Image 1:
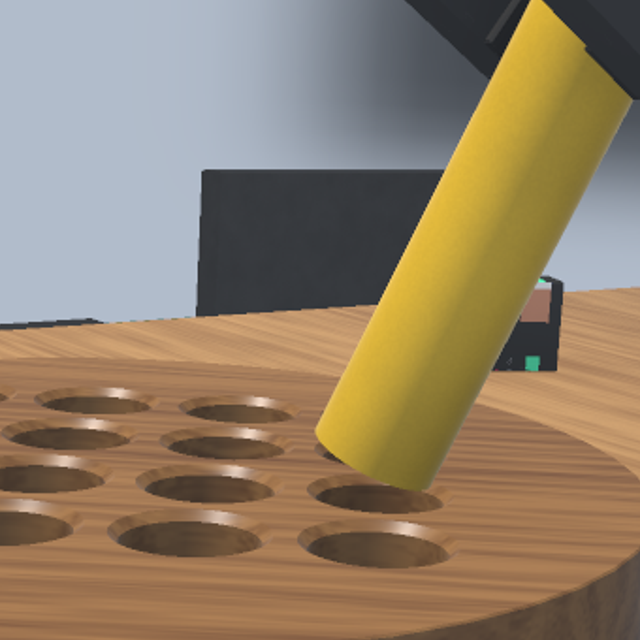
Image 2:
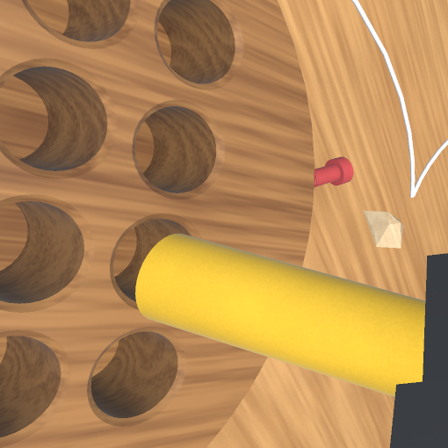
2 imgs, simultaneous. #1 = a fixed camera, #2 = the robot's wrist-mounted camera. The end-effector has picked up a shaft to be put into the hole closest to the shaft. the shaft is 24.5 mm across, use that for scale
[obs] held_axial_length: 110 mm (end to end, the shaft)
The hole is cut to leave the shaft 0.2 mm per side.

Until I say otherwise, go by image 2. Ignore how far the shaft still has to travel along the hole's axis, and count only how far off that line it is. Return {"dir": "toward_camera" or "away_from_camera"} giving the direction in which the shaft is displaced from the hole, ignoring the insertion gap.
{"dir": "toward_camera"}

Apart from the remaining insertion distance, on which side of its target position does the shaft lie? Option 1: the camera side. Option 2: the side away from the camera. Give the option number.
1

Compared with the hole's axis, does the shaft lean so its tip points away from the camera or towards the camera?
Towards

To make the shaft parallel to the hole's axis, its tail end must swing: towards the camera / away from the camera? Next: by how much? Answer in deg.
22.9° towards
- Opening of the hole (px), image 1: (380, 492)
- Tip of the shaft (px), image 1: (373, 456)
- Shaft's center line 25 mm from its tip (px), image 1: (432, 342)
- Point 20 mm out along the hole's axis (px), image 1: (386, 391)
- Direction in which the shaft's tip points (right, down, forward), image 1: [-0.45, 0.86, 0.23]
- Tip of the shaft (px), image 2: (168, 276)
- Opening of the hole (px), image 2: (161, 262)
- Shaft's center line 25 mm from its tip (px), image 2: (249, 300)
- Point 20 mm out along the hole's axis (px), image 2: (202, 274)
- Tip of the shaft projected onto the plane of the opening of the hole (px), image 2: (153, 271)
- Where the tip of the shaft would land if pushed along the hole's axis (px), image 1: (371, 496)

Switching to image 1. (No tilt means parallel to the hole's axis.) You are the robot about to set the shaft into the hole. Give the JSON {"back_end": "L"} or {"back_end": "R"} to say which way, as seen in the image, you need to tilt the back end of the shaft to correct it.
{"back_end": "L"}
